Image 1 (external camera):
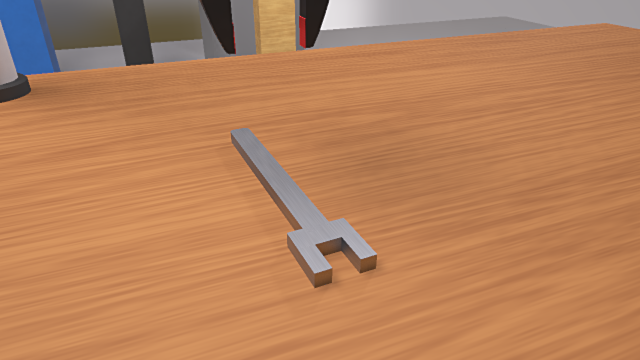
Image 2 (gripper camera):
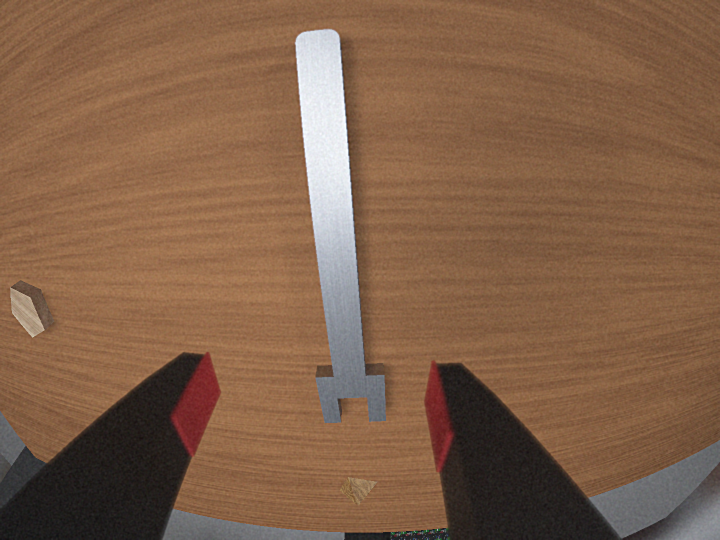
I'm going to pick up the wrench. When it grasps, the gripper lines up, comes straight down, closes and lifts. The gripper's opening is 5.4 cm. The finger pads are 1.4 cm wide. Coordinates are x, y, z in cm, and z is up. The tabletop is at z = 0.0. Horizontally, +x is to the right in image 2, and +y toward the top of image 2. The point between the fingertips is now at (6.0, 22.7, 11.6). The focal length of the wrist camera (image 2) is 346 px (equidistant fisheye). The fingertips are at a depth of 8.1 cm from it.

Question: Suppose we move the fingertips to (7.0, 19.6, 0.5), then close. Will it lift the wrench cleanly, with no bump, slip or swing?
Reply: Yes.

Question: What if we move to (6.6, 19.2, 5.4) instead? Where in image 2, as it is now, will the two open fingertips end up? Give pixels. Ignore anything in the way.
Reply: (291, 339) and (410, 342)

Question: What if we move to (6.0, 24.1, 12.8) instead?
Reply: (183, 361) and (444, 373)
